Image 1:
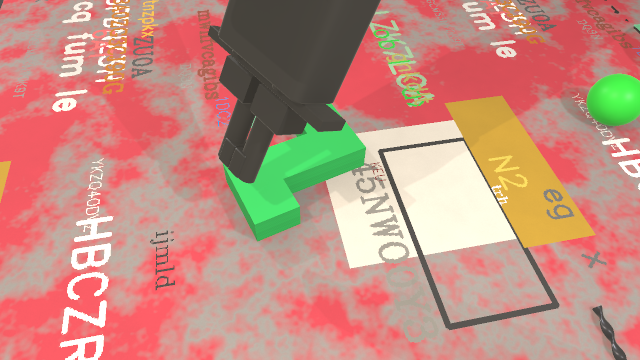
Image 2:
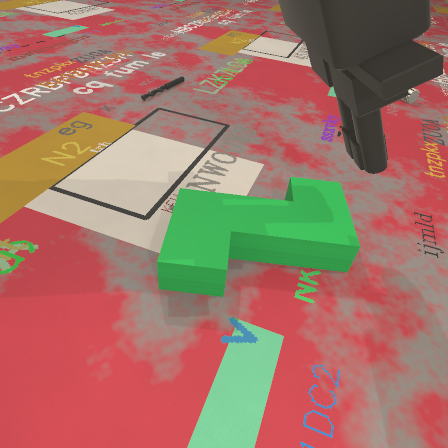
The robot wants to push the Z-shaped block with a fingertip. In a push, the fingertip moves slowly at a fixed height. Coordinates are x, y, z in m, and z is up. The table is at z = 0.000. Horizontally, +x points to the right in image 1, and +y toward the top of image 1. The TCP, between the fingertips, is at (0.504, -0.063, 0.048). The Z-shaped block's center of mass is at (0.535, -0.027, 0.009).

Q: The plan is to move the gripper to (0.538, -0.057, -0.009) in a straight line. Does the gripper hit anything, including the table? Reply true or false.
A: true
